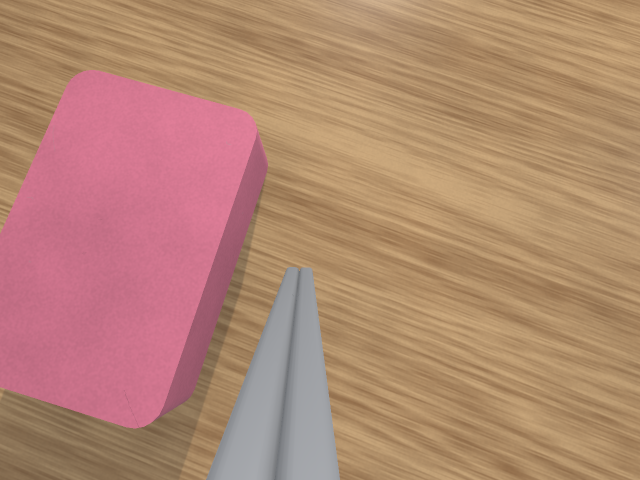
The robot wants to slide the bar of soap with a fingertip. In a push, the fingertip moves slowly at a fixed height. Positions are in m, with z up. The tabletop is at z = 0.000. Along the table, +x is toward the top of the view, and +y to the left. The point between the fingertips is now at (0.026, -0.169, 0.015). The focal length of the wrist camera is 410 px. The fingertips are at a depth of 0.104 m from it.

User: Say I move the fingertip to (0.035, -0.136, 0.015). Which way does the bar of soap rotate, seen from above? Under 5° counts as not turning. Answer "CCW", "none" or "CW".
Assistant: none

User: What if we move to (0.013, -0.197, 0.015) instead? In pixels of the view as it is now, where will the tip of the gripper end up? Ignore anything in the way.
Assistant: (411, 338)

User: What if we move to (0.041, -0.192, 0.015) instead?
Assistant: (387, 226)

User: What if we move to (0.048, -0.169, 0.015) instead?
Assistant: (300, 202)
